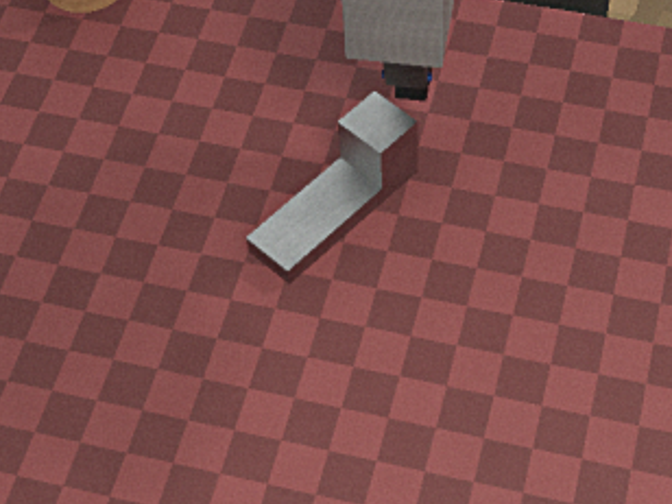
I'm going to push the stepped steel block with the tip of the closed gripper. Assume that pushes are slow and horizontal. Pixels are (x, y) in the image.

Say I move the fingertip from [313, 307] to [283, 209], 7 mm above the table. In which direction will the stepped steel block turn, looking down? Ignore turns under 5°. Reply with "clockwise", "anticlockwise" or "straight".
clockwise
